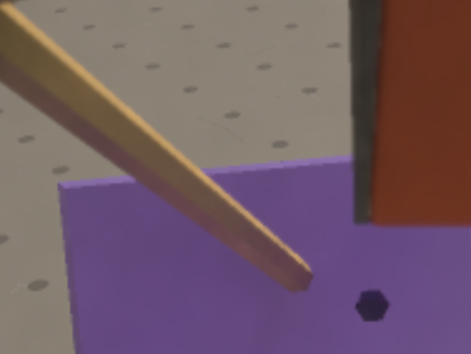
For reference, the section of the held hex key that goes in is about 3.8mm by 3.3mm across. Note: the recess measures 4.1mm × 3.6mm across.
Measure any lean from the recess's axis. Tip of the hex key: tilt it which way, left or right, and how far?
15° to the left

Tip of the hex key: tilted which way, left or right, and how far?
15° to the right

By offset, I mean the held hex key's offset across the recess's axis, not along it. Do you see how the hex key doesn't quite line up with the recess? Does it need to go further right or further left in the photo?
It needs to go further right.

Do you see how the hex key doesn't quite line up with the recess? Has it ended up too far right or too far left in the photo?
It's ended up too far left.

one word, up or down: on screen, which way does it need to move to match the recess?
down

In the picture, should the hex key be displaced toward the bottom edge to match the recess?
Yes

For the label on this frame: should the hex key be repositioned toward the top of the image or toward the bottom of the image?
Bottom
